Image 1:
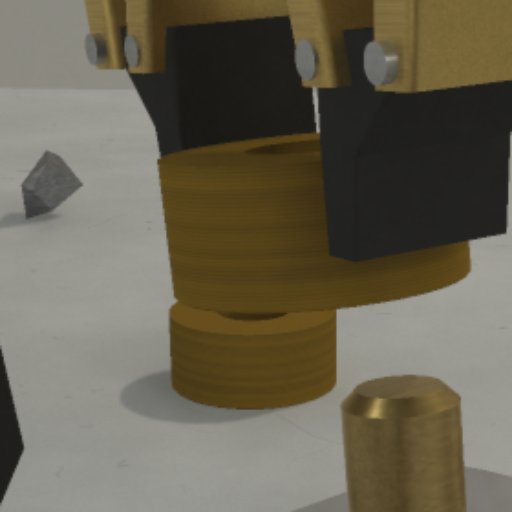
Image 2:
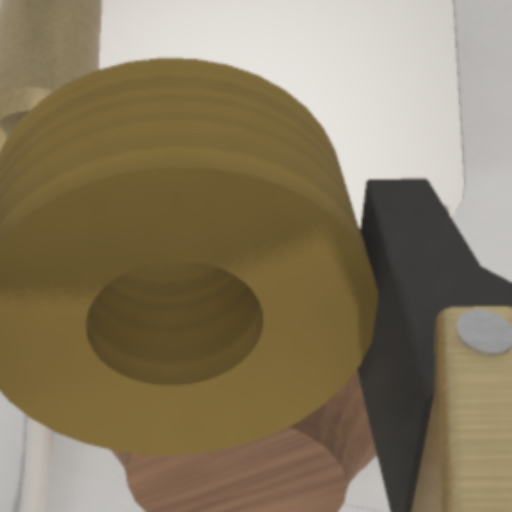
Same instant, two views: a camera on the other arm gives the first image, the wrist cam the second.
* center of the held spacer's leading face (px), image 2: [166, 203]

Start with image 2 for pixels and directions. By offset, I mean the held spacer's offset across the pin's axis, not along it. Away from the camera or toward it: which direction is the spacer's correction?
Away from the camera.
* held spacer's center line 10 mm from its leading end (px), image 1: [316, 207]
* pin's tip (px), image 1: [399, 386]
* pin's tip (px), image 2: [32, 147]
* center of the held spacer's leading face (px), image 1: [323, 281]
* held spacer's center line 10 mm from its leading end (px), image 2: [170, 266]
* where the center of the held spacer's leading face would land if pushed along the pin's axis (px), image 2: [163, 138]
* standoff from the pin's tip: 11.8 mm
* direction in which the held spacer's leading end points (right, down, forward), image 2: [-0.03, -0.51, 0.86]

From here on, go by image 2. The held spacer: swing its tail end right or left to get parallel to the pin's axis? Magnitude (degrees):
1 degree left

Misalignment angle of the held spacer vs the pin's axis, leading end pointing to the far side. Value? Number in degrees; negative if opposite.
1
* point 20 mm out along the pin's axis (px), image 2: [17, 265]
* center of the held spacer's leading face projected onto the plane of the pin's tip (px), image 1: [329, 366]
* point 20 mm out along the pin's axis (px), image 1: [389, 231]
